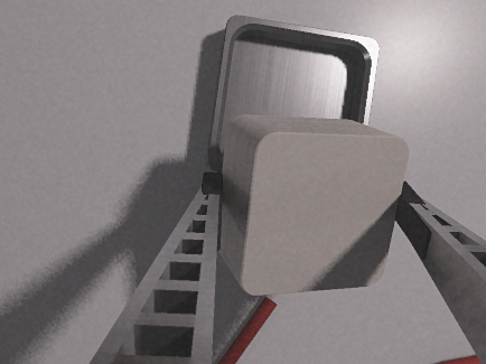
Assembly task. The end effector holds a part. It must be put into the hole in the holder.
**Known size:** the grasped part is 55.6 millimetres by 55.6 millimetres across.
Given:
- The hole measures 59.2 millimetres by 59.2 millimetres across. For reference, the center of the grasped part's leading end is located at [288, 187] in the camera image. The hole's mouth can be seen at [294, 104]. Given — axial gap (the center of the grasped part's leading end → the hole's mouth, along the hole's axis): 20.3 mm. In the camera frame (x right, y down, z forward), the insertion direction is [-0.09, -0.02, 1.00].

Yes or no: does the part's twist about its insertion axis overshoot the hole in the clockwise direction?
No

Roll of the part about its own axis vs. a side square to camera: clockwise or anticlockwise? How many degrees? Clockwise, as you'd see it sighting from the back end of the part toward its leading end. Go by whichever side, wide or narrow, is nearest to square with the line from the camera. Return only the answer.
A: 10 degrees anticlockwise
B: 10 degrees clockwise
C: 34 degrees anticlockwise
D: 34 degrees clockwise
C

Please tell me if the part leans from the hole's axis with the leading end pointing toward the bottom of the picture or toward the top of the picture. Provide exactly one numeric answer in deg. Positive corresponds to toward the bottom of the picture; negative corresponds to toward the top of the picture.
-16

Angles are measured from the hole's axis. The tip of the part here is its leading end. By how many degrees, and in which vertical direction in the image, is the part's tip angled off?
16° up

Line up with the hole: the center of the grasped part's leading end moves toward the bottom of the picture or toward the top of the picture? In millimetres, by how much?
up, 35 mm

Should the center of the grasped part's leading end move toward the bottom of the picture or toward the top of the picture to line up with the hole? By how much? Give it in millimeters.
up, 35 mm

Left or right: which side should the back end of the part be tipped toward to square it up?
Left

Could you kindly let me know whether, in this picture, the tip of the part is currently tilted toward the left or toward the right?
The tip is tilted toward the left.
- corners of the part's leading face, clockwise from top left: [227, 113], [362, 119], [338, 249], [213, 255]
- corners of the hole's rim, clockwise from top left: [236, 24], [369, 47], [350, 181], [217, 162]
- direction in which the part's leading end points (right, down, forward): [-0.29, -0.29, 0.91]
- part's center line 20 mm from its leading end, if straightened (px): [301, 190]
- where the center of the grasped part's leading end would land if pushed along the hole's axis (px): [277, 184]
